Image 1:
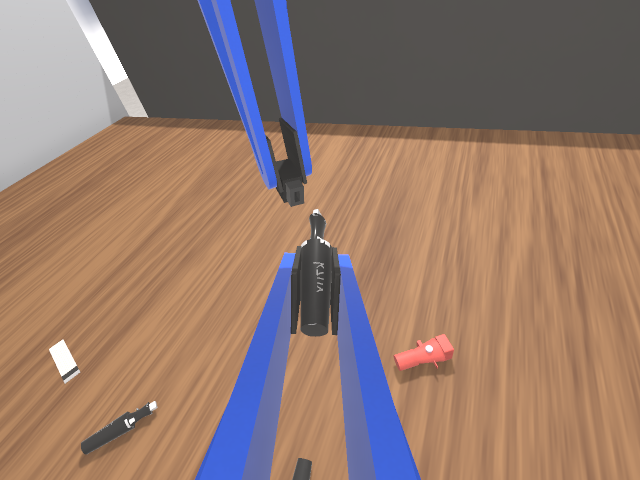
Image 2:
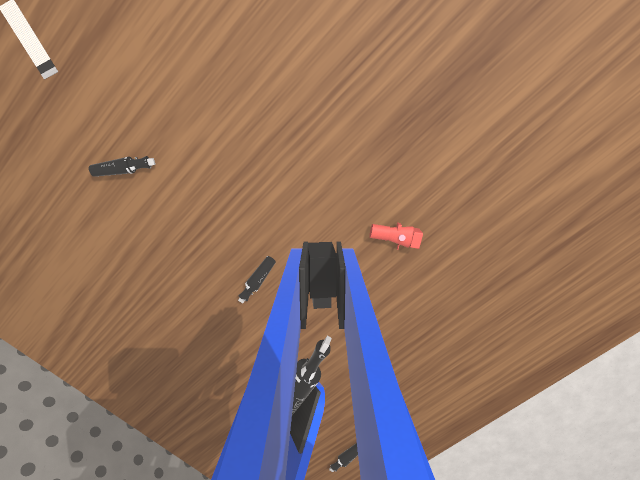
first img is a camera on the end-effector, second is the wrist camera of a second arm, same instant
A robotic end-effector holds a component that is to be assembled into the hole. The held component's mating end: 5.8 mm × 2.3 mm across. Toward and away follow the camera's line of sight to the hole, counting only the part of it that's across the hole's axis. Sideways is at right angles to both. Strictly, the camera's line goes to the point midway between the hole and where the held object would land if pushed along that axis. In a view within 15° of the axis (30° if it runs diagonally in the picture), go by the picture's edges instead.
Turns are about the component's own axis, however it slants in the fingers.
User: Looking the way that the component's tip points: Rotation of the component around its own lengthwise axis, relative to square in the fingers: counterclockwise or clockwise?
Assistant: Counterclockwise

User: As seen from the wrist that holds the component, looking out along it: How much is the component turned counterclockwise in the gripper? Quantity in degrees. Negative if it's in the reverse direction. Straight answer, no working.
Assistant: 22
